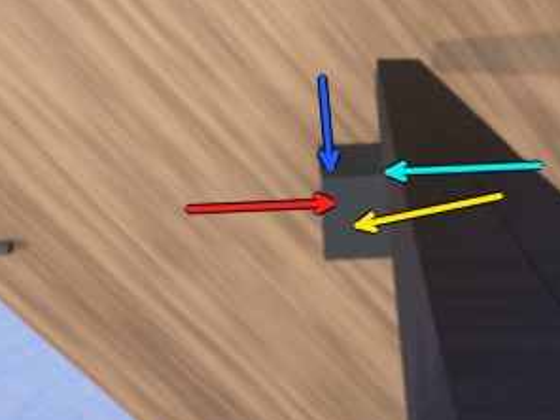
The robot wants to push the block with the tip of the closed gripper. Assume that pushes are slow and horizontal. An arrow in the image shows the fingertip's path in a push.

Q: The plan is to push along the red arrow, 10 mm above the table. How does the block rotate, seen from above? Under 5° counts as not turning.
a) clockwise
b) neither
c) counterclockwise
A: b

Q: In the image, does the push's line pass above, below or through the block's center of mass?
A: Through it

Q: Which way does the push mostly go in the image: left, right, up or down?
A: right

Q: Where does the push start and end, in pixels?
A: From [188, 209] to [331, 203]
